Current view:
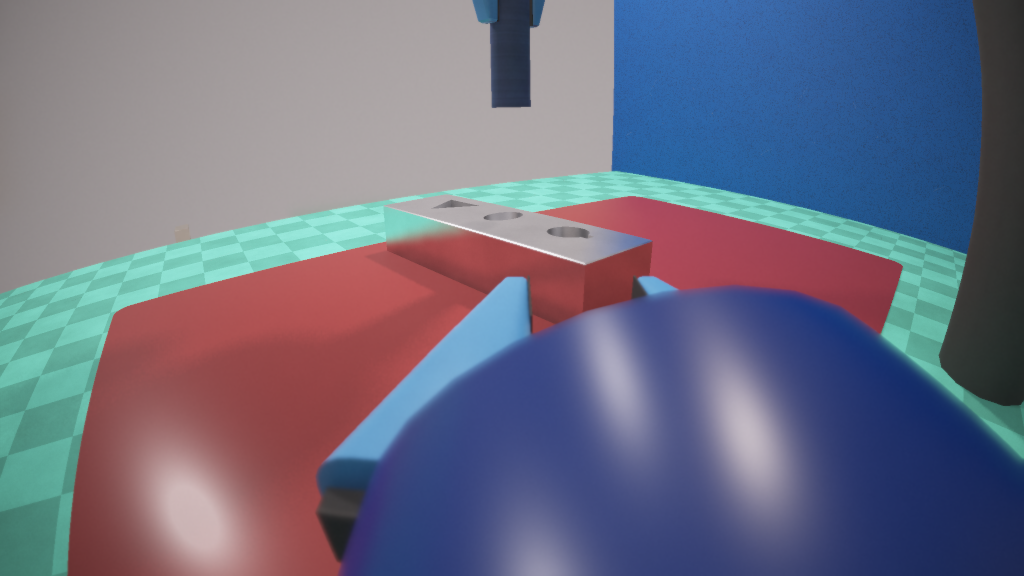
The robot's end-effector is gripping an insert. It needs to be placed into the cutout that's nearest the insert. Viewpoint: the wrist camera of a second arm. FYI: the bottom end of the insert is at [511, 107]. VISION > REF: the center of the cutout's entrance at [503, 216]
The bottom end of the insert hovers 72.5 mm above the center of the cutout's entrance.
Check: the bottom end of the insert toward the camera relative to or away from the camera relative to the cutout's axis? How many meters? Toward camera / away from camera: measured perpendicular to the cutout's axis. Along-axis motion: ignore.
Unclear from this view: somewhere between 0.0030 m toward and 0.0100 m away. A closer look or another angle would help.
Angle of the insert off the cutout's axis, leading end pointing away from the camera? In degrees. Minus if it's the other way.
1.6
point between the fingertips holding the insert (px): [509, 24]
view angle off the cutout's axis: 77.2°
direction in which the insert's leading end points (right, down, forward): [0.02, 0.92, 0.40]
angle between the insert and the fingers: 0.0°
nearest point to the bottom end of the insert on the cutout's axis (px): [502, 107]
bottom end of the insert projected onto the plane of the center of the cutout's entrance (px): [512, 213]
